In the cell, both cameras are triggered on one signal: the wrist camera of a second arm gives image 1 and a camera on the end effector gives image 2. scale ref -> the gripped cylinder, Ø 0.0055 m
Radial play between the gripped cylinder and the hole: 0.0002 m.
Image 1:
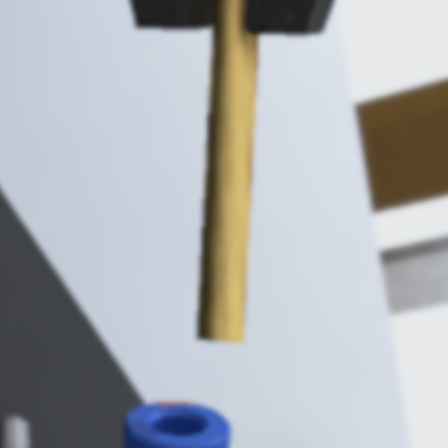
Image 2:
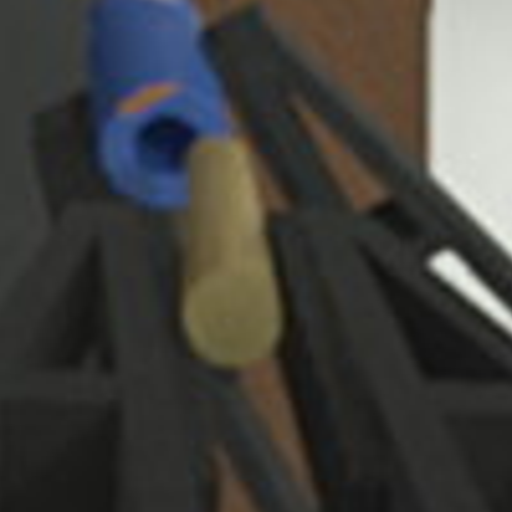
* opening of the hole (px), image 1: x=177, y=421
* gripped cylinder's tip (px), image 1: x=219, y=340
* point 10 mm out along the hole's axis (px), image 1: x=181, y=341
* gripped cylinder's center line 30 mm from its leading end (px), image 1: x=233, y=80
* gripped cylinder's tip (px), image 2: x=217, y=166
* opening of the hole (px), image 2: x=166, y=149
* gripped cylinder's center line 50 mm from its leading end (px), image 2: x=230, y=297
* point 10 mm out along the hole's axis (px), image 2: x=176, y=199
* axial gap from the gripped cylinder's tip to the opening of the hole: 9.7 mm
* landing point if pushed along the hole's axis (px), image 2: x=205, y=118
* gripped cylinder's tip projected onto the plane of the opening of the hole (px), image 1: x=215, y=418
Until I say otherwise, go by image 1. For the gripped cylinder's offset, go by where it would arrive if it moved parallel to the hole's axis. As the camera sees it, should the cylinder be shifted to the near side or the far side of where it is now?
the near side
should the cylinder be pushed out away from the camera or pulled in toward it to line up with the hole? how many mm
pulled in toward the camera, 1.7 mm
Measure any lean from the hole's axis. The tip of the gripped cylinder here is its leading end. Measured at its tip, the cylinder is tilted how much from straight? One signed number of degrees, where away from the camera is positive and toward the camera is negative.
-18.2°
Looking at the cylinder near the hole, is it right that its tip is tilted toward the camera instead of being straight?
Yes
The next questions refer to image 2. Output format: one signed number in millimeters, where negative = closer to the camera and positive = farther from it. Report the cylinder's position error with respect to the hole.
-2.1
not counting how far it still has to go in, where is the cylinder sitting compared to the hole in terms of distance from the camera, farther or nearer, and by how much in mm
nearer, 2.1 mm
